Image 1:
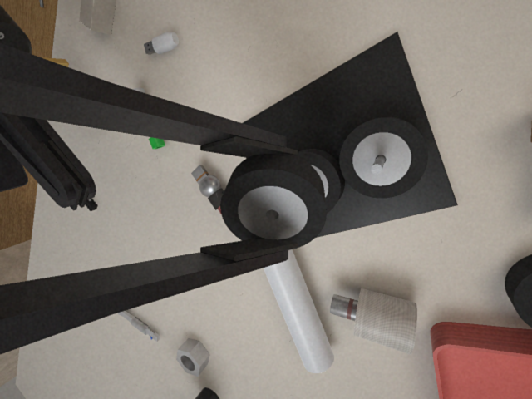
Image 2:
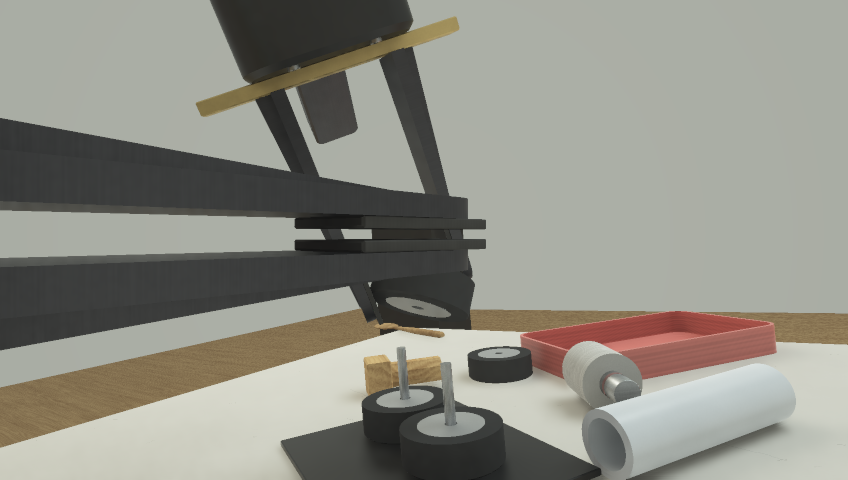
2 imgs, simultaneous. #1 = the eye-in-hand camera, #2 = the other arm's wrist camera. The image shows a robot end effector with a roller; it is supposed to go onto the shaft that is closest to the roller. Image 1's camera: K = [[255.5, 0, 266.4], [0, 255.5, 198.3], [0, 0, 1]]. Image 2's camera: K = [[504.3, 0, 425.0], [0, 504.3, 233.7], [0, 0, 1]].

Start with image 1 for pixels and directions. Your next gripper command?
Swing the roller's back end 19° to the left and 18° toward the top of the picture, pivoting on its leading end. Move the roller 0.0021 m to the left and 0.0112 m toward the bottom of the picture. Then push it straight on.
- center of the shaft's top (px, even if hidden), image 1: (290, 198)
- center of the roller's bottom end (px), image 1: (275, 194)
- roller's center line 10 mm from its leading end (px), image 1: (273, 205)
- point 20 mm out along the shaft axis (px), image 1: (277, 208)
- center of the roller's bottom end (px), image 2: (417, 307)
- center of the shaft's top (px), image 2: (445, 363)
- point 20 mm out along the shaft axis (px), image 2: (442, 322)
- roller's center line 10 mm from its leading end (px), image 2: (422, 288)
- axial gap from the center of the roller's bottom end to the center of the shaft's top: 0.0278 m
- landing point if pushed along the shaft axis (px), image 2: (422, 364)
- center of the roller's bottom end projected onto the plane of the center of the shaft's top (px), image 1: (294, 181)
